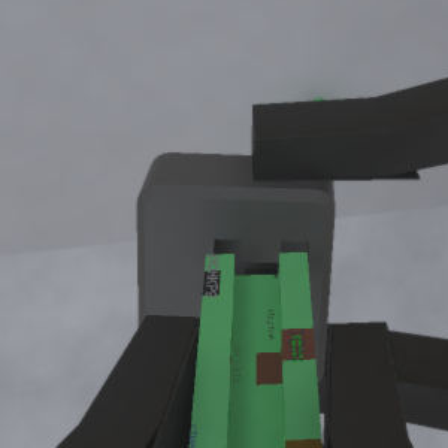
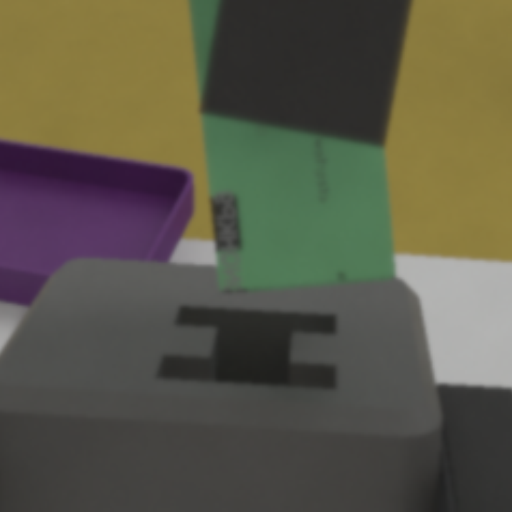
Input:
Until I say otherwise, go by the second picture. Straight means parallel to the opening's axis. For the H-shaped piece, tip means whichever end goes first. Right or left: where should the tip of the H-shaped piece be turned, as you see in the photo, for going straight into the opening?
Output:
left
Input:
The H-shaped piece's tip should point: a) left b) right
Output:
a
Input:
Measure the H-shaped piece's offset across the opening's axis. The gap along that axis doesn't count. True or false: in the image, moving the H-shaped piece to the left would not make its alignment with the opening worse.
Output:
True
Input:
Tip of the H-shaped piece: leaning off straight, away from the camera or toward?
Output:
Away
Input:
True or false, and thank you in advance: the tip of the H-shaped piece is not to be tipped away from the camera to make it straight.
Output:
True
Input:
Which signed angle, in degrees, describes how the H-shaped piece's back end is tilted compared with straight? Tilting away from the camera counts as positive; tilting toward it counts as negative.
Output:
-3°
